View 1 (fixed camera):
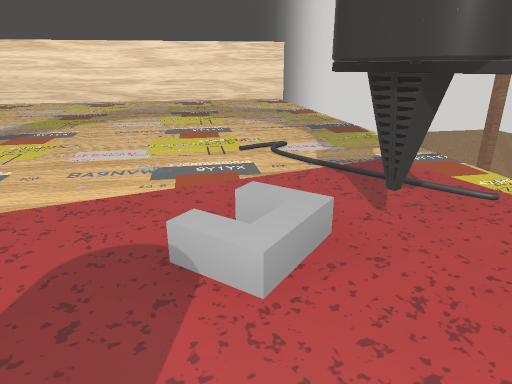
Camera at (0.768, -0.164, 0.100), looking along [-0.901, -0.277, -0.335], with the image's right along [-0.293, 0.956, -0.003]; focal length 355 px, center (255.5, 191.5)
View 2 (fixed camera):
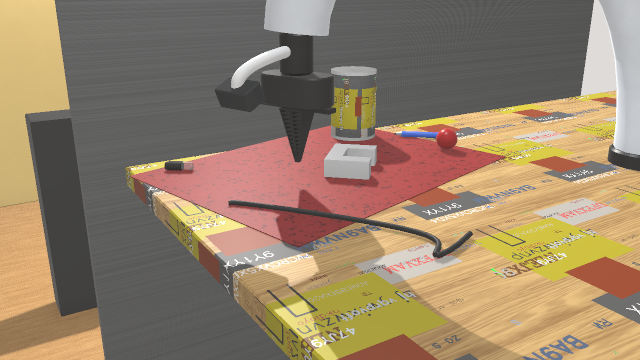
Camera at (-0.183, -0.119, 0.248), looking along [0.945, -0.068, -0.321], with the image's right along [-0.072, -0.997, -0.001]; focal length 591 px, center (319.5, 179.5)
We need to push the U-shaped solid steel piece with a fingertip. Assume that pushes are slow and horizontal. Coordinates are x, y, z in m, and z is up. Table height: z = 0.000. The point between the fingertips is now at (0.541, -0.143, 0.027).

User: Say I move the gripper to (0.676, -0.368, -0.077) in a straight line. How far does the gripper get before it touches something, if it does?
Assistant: About 0.037 m
